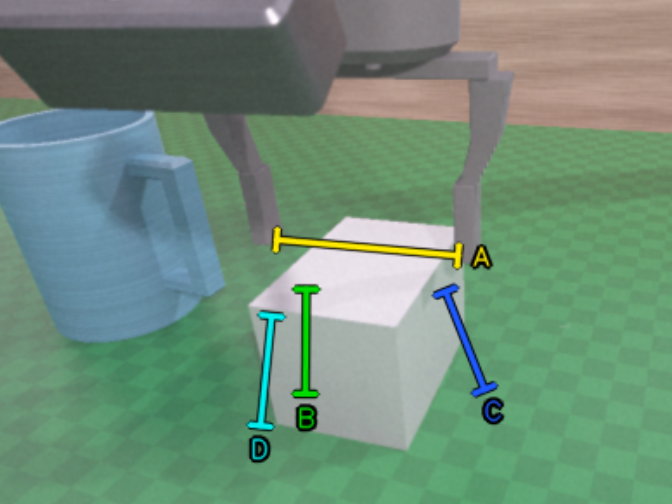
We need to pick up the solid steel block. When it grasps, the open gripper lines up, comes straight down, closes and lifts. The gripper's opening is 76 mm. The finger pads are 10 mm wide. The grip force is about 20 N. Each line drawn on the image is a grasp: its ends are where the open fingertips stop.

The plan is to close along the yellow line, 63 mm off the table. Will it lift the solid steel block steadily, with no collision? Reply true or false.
false
